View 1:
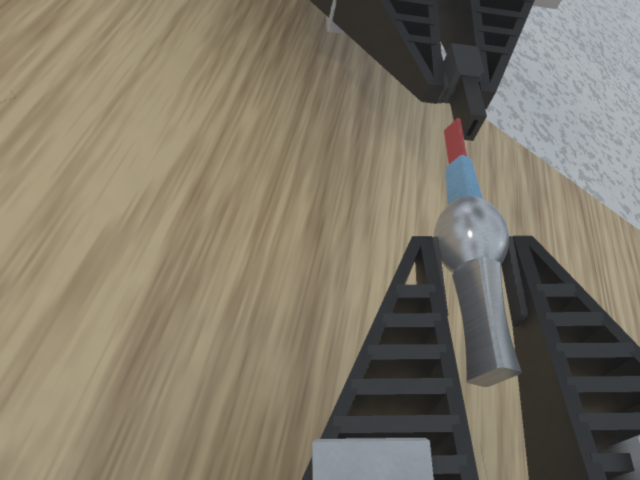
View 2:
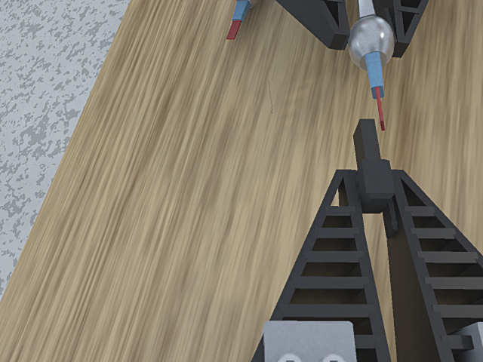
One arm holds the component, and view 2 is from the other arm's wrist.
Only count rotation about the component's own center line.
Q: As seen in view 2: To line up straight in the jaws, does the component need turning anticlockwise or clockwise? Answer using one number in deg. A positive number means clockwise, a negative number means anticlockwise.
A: 30

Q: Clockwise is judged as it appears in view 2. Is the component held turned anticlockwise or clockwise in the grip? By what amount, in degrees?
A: anticlockwise, 30°

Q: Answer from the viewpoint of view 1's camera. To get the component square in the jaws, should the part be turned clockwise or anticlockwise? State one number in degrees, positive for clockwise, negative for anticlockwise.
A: -30

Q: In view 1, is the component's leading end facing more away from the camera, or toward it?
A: away

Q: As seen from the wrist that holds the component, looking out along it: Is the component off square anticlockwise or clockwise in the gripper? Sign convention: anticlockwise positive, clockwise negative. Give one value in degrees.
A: -30

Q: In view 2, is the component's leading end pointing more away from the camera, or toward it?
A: toward
